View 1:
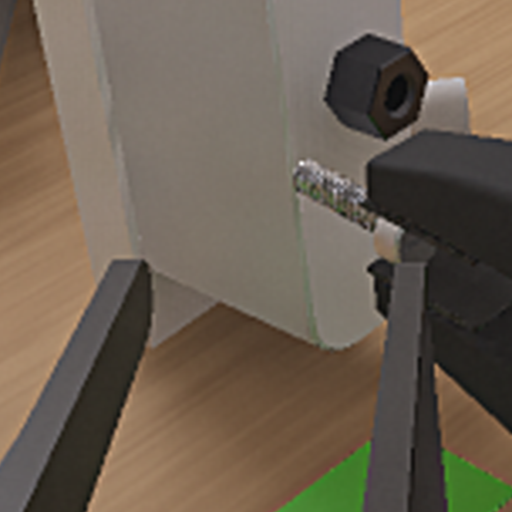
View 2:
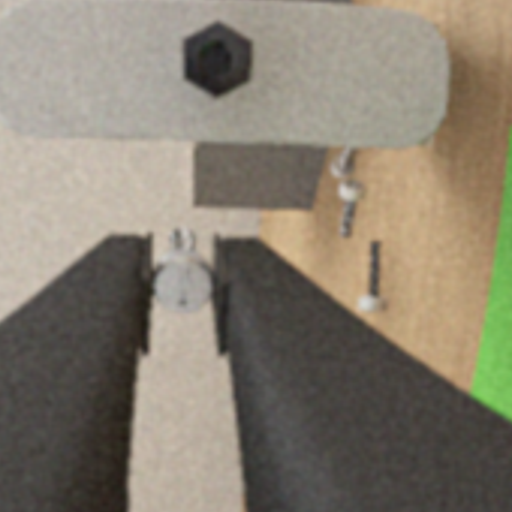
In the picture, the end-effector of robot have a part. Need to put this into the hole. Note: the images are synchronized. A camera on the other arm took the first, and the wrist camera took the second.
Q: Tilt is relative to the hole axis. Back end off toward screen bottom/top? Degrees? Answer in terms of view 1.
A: Toward screen bottom, 5°
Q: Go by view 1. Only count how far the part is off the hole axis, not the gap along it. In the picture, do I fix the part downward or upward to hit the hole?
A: Fix it upward in the picture.
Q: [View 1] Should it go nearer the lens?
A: No
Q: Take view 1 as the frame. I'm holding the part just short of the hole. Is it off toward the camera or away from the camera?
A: It's off toward the camera.
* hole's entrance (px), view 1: [400, 95]
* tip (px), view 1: [304, 175]
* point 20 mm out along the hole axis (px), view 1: [500, 129]
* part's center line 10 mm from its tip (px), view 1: [352, 201]
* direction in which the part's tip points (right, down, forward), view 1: [-0.73, -0.36, 0.58]
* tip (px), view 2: [181, 239]
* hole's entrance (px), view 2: [217, 59]
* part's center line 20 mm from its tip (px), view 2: [183, 279]
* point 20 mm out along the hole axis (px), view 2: [220, 55]
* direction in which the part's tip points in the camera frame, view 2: [-0.01, -0.32, 0.95]
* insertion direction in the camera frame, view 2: [0.02, -0.22, 0.98]
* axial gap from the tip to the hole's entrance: 10.4 mm
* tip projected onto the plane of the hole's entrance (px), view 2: [182, 227]
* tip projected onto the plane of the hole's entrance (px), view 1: [251, 154]
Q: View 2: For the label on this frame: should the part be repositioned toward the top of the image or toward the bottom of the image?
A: Top
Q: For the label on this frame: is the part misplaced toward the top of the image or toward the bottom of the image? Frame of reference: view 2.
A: Bottom
